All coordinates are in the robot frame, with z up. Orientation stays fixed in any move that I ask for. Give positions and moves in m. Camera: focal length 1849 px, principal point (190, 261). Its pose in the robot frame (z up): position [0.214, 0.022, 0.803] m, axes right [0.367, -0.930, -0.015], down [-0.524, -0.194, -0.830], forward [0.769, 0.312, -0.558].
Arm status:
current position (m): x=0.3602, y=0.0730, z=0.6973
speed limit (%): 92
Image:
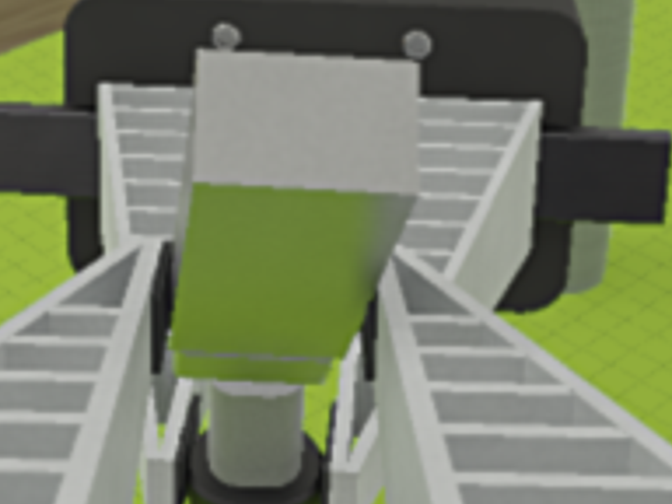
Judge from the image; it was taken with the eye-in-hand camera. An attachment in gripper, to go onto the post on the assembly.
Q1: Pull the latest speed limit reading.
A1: 92%
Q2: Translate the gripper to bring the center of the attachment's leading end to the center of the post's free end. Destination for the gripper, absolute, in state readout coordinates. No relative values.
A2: x=0.3673, y=0.0748, z=0.6861
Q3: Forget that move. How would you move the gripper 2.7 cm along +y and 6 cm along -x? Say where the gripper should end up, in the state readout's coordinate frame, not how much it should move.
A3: x=0.3002, y=0.1000, z=0.6973
